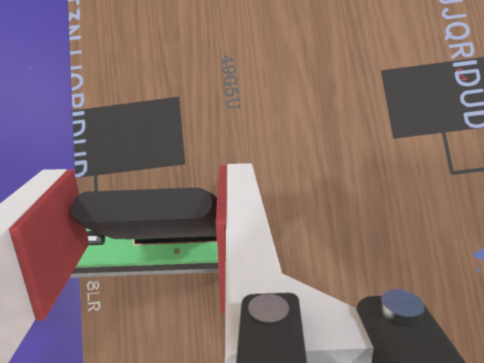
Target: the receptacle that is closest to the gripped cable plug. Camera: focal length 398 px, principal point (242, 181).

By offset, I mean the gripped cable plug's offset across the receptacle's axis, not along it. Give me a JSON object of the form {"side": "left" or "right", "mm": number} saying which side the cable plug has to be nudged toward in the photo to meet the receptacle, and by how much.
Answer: {"side": "right", "mm": 0.8}
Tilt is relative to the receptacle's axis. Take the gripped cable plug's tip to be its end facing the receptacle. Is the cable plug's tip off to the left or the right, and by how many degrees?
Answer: The left, 4°
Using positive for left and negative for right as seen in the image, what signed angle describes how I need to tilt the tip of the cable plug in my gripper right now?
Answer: -4°
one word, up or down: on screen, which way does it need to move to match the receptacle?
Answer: down
